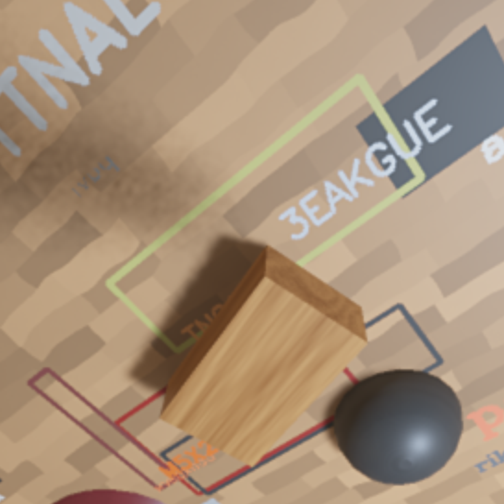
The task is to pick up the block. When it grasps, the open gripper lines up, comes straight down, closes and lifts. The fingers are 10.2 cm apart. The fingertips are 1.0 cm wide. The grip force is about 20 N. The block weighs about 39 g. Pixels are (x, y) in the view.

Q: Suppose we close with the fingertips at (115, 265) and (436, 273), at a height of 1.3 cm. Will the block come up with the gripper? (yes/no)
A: no
